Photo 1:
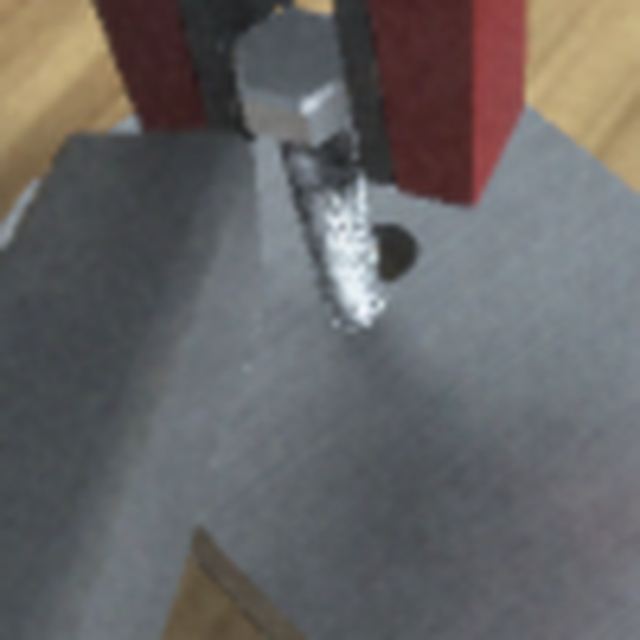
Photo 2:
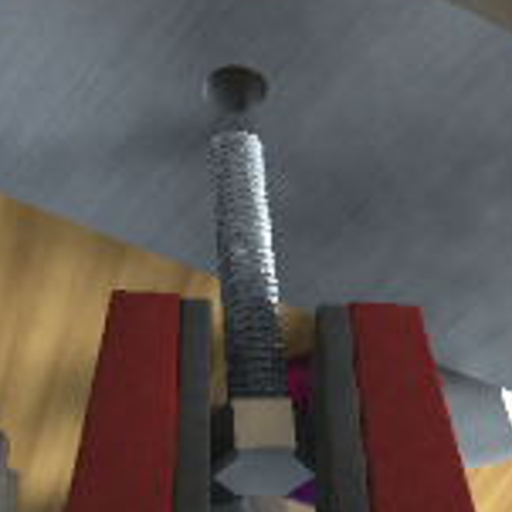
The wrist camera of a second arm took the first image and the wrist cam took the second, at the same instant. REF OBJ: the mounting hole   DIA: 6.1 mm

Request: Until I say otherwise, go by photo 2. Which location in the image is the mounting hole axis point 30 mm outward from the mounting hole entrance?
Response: (245,370)
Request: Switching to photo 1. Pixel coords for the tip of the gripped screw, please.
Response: (353,301)
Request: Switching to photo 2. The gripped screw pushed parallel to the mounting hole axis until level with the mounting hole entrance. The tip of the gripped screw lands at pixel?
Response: (235,134)
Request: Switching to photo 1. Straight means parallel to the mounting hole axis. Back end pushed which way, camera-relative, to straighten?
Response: Away from the camera.
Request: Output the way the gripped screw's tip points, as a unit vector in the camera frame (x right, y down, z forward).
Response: [0.01, 0.54, 0.84]
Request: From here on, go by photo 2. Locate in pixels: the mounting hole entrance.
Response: (234,89)
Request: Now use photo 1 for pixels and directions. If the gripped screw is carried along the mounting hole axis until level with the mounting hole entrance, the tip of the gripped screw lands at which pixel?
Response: (356,313)
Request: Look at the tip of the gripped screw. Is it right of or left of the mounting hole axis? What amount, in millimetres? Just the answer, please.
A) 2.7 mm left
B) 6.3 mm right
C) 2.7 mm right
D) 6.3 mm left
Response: A
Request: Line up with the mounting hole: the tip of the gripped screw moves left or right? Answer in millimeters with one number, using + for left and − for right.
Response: -2.7
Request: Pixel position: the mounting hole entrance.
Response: (380,253)
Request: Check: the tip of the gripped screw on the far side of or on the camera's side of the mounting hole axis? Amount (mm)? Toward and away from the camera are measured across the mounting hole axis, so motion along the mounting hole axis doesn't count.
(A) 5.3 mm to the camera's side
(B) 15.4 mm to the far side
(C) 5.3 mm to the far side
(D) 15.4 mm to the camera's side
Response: A
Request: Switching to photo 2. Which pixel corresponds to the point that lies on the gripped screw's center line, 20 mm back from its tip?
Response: (252,337)
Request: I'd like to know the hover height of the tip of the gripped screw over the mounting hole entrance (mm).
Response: 1.5
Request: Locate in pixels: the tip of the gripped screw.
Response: (236,145)
